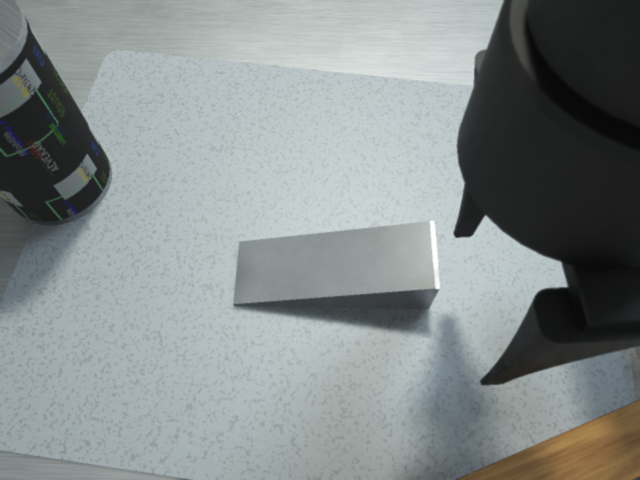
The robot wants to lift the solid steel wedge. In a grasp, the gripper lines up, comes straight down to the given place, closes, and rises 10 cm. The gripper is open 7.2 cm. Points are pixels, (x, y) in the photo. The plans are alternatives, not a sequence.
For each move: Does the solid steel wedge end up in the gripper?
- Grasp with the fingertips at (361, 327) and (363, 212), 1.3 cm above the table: Yes.
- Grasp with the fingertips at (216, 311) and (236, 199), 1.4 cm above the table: No.
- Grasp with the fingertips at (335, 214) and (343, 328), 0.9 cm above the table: Yes.
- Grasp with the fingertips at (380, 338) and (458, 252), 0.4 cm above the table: No.
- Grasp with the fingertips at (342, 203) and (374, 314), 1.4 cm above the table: Yes.
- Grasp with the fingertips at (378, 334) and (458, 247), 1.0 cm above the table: No.
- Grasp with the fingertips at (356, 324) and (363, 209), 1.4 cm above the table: Yes.
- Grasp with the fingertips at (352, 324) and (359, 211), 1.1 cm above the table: Yes.
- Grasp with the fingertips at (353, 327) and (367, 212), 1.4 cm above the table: Yes.
